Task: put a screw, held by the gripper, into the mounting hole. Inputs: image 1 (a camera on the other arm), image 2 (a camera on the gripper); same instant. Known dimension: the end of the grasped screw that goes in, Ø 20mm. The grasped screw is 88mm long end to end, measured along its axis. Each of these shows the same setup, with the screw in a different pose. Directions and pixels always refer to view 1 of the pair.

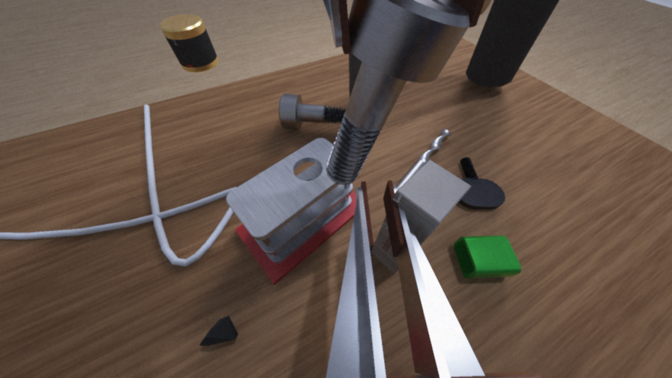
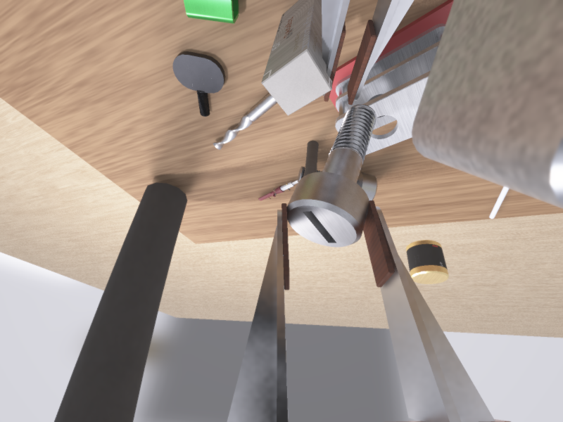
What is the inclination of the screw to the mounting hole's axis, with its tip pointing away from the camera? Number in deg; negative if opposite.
-2

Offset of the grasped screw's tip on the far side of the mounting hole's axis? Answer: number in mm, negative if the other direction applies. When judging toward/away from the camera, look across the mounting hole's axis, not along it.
-18

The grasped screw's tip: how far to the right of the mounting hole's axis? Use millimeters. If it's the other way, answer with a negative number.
+22
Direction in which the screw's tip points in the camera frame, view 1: [-0.26, 0.59, 0.77]

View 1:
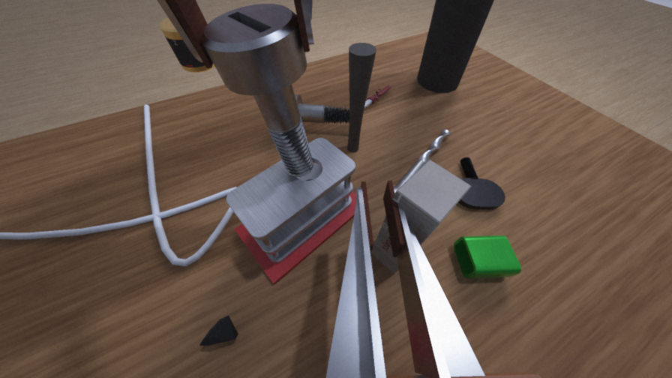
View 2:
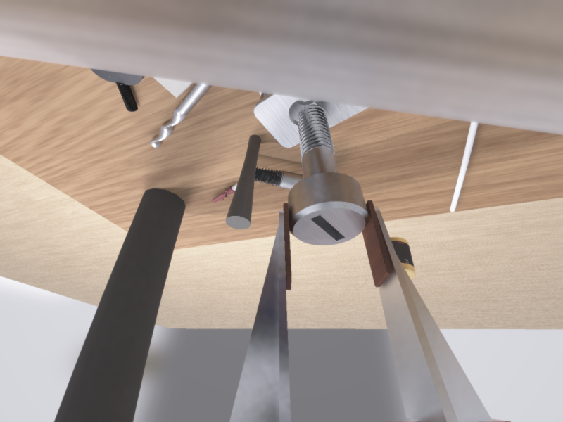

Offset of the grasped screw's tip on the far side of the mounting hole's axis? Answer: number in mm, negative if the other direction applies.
+2

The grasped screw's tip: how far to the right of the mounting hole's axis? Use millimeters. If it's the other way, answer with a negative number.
-5
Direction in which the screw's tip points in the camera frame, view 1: [0.09, 0.55, 0.83]

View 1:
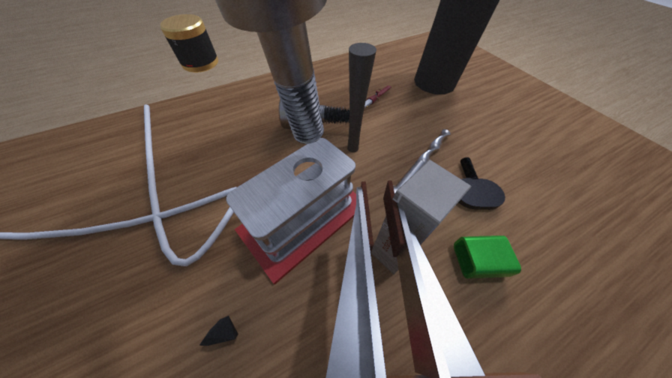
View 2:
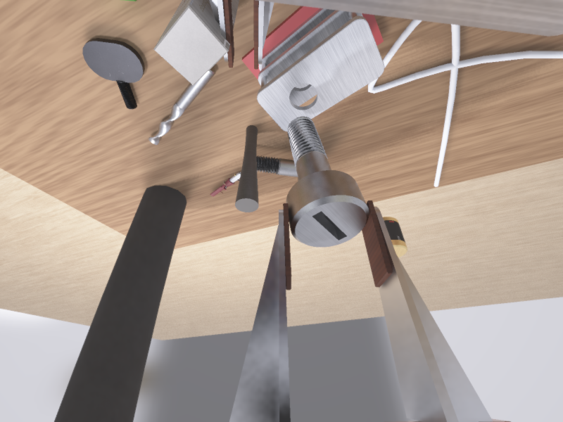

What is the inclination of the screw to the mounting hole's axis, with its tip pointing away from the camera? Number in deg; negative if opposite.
+6

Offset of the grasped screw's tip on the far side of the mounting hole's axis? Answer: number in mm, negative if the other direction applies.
+8

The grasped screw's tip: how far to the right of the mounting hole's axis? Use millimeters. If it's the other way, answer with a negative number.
+4
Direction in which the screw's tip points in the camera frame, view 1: [0.07, 0.45, 0.89]

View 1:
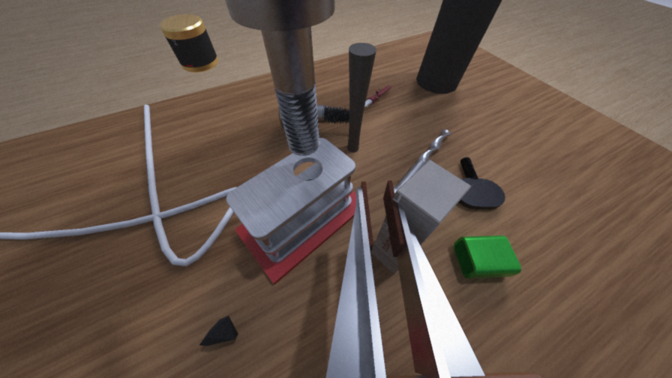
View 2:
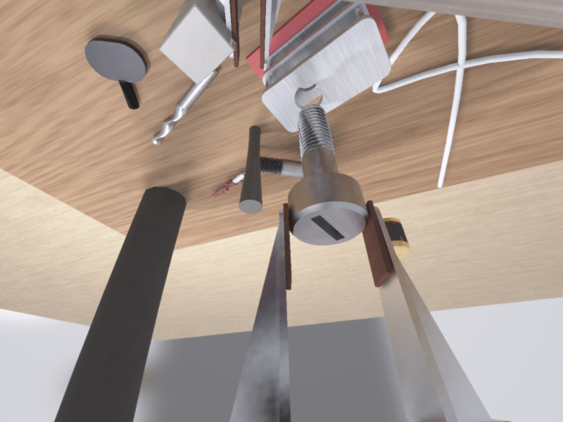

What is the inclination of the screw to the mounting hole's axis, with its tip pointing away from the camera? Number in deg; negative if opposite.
0

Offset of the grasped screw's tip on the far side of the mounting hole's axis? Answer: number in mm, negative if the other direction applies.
0

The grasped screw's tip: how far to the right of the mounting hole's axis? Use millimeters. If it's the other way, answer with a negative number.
0
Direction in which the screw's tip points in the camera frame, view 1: [-0.01, 0.56, 0.83]
